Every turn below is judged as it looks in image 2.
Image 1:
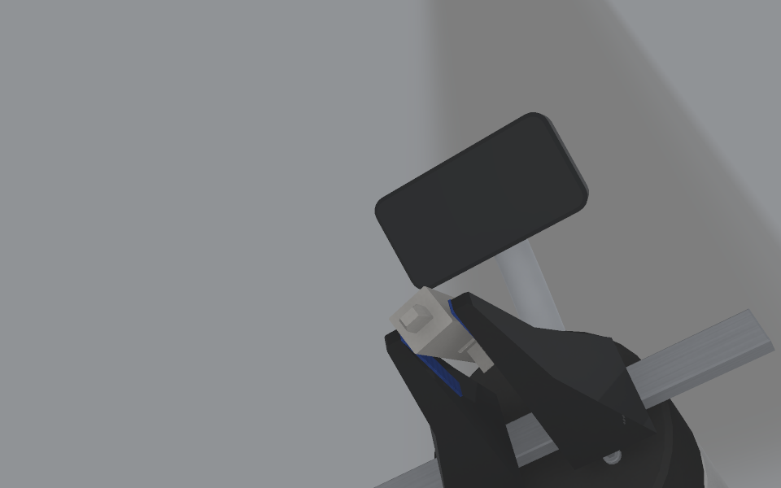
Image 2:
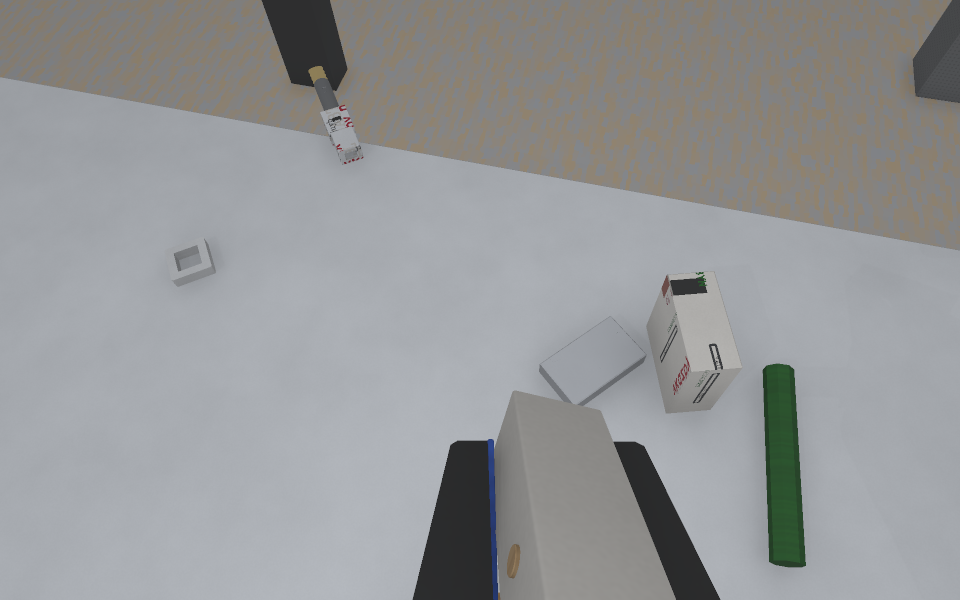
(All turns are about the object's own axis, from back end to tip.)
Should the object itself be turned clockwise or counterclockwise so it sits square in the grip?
Counterclockwise
